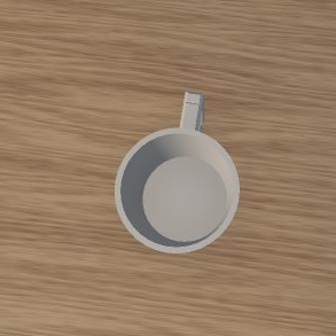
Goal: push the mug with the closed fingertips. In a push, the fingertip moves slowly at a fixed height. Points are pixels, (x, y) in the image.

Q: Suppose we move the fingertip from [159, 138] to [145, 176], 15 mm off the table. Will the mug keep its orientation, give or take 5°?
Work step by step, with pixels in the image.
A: In the image, it goes mostly down.
The center of mass is at [183, 186].
The push's line passes left of the center of mass.
Pushing down, left of the center of mass, turns it counterclockwise.
Answer: No.
